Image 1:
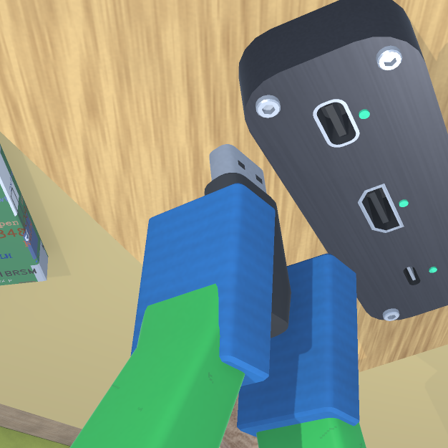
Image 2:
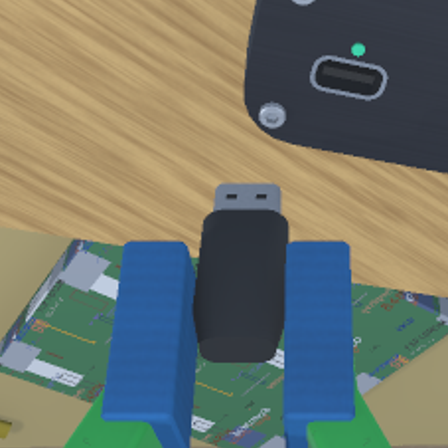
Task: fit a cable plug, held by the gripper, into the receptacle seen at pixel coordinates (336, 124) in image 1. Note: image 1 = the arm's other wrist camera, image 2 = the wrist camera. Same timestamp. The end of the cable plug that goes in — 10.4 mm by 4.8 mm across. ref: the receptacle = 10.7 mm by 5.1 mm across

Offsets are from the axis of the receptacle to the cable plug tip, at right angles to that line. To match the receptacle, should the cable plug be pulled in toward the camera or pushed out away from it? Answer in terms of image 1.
Pushed out
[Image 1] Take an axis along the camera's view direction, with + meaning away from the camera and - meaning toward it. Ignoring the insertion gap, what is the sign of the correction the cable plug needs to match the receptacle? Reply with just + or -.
+
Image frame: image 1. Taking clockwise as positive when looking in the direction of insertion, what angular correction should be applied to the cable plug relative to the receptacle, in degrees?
13°
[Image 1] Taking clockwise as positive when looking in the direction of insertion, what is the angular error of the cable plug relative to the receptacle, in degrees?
-13°
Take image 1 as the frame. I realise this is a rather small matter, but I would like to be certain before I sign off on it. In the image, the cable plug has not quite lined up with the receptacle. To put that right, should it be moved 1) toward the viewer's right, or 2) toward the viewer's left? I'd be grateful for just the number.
1
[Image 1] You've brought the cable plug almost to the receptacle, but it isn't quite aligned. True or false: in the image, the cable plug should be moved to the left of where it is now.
False
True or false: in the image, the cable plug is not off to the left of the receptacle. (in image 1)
False
